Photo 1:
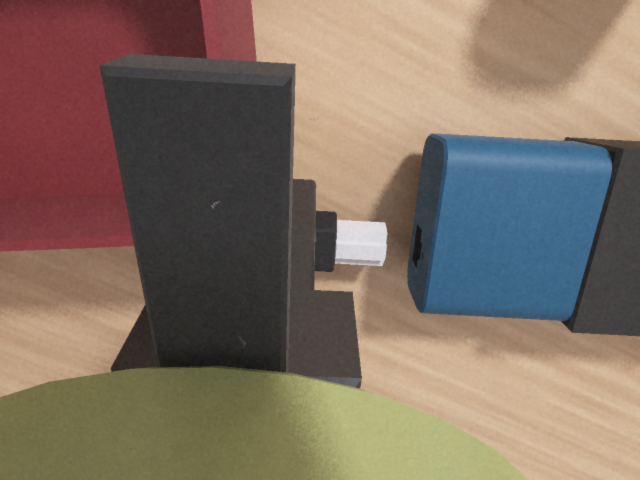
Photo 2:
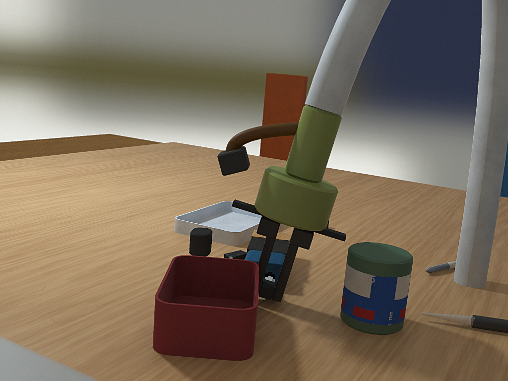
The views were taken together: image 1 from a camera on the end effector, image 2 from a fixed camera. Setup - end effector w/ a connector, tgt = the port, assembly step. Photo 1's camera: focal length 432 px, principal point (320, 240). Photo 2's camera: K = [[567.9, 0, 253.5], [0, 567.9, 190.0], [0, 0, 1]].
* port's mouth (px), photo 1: (416, 245)
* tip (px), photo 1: (384, 244)
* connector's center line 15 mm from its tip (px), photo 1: (335, 241)
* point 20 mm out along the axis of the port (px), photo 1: (351, 242)
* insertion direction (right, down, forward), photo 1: [1.00, 0.06, 0.00]
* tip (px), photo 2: (269, 280)
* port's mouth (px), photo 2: (269, 276)
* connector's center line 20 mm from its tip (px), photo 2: (267, 287)
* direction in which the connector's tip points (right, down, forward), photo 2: [0.11, -0.21, 0.97]
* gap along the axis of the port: 10 mm
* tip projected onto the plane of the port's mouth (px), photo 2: (270, 277)
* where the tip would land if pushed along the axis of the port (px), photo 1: (415, 246)

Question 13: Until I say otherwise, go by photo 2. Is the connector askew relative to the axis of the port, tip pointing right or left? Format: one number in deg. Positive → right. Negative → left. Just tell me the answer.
0

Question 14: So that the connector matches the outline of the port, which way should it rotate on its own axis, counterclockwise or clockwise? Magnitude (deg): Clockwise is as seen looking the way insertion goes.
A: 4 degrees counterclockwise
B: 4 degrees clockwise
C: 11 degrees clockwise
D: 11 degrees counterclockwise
D

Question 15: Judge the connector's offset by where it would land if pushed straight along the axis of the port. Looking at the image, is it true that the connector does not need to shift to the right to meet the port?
Yes

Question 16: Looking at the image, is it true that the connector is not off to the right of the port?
No

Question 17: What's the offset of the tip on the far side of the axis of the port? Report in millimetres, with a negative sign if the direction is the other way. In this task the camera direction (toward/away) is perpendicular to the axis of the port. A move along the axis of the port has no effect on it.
+1

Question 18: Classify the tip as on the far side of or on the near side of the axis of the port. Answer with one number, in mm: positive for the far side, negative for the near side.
+1

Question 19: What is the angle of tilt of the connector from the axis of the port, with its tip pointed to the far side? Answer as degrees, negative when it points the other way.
0

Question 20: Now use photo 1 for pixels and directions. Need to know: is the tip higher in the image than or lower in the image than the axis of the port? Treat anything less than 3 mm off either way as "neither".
neither
